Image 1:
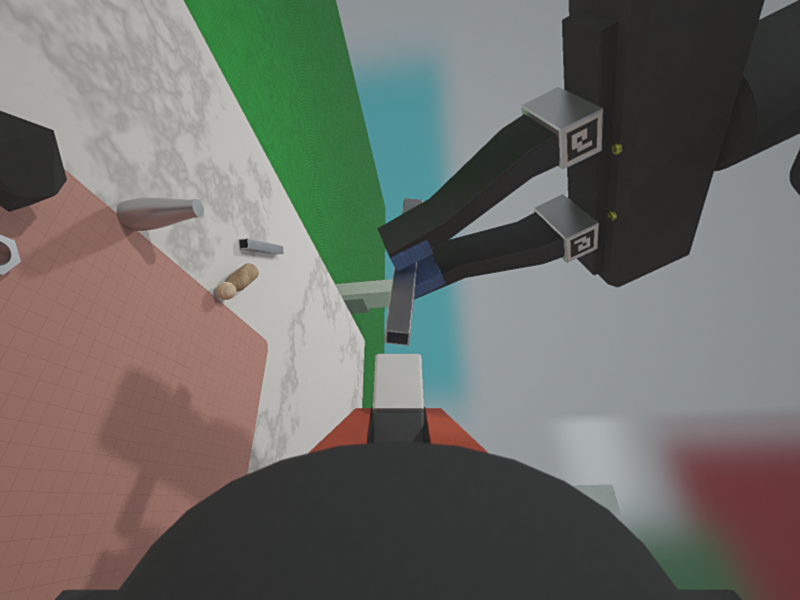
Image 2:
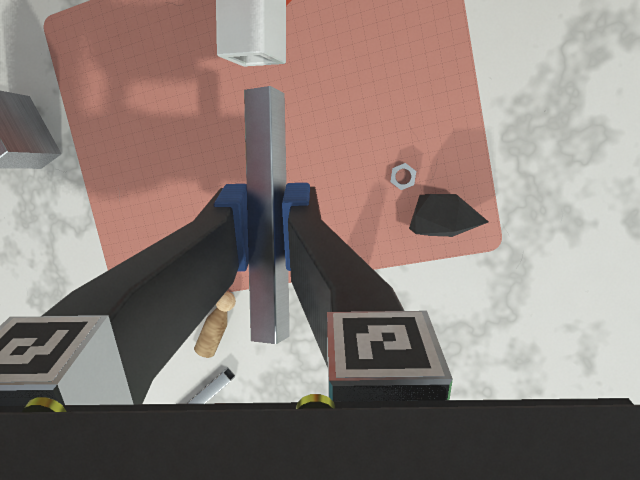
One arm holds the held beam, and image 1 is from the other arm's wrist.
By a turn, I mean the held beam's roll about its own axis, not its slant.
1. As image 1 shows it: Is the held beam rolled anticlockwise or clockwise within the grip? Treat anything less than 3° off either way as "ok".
Clockwise

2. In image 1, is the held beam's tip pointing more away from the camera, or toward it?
Toward

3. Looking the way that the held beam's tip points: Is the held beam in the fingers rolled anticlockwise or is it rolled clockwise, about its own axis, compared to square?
Anticlockwise
